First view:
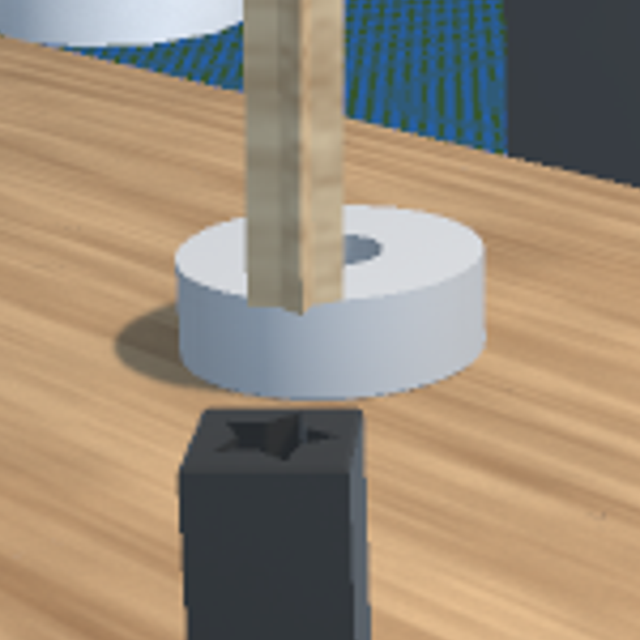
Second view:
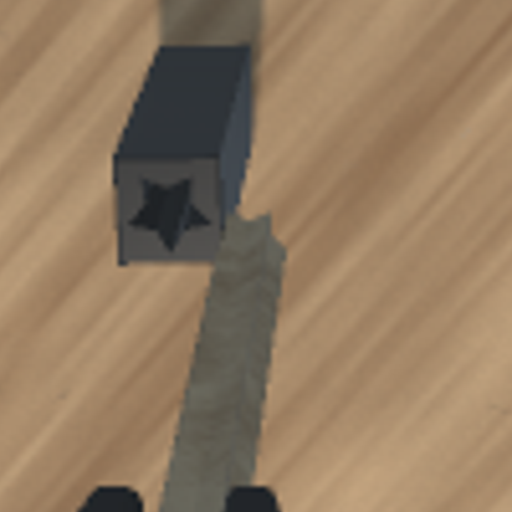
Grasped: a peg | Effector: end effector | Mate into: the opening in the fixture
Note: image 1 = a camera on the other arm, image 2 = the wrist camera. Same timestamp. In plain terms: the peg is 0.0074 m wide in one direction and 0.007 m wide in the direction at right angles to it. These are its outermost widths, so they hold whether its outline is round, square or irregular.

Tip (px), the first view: (292, 299)
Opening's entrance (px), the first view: (272, 436)
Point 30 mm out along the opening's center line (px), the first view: (254, 35)
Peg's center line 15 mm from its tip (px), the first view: (290, 108)
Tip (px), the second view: (251, 239)
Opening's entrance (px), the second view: (168, 211)
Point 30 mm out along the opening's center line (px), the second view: (133, 323)
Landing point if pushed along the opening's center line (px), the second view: (256, 215)
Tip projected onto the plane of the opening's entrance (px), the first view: (295, 388)

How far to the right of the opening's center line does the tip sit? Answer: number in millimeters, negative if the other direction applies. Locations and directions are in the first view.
+1.9

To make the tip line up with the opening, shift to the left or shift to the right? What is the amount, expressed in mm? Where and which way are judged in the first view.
1.9 mm left

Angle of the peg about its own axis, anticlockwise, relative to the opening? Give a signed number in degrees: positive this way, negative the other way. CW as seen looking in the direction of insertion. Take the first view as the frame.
0

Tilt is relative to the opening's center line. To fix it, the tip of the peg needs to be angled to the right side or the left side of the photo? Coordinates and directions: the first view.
It needs to be angled to the right side.

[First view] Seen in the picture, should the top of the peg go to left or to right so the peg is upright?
left

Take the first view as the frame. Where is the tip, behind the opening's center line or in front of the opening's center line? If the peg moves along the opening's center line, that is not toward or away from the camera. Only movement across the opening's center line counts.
Behind

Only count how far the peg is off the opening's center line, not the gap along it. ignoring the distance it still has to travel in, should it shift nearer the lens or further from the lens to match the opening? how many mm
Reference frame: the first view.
nearer the lens, 9.3 mm
